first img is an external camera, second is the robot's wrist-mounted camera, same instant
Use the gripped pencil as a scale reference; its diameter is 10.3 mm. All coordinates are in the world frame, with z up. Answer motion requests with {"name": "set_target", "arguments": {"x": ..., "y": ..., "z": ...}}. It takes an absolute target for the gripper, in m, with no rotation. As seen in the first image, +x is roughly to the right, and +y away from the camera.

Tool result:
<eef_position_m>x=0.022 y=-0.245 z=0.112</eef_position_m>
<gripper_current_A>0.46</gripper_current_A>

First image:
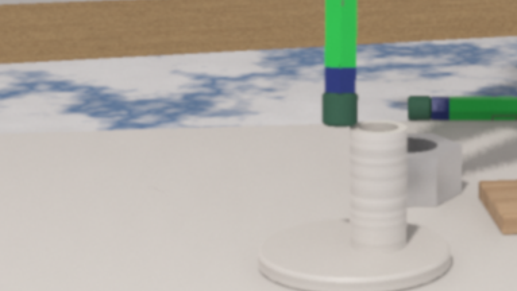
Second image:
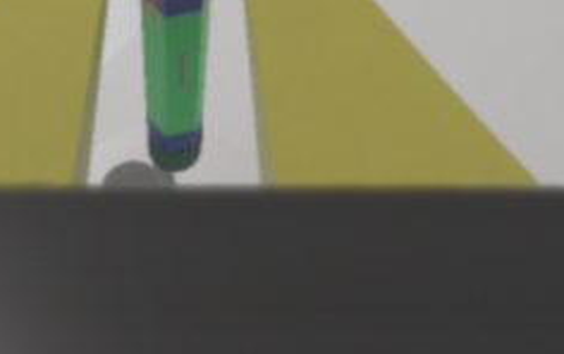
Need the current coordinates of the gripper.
x=0.022 y=-0.245 z=0.112
